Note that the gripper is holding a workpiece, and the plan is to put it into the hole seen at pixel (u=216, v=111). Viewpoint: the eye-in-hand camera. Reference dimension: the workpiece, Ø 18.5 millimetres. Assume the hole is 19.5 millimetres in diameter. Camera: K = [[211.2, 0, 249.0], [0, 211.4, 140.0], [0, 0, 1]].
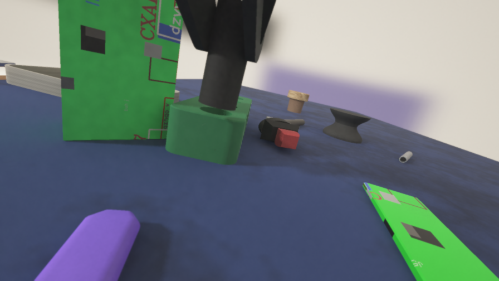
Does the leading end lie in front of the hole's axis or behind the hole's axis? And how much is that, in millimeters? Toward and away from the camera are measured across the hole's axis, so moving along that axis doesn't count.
Can't tell exactly from this view: somewhere between 31.0 mm in front and 18.0 mm in front. A closer look or another angle would help.
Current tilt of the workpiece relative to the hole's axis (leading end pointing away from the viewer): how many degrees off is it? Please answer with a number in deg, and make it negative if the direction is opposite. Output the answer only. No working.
0
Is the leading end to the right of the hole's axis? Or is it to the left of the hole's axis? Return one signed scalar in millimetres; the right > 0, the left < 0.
0.0
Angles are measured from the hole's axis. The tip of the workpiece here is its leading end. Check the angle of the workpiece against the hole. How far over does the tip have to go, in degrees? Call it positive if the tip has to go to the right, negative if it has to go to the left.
+2°
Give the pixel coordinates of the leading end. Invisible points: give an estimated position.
(217, 105)
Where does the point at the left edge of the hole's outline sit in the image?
(199, 107)
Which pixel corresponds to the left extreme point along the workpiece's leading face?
(198, 100)
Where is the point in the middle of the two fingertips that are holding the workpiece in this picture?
(232, 48)
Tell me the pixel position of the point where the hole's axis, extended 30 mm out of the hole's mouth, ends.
(225, 58)
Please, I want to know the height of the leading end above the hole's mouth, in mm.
6.9 mm
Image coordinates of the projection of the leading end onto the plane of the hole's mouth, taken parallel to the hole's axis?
(214, 118)
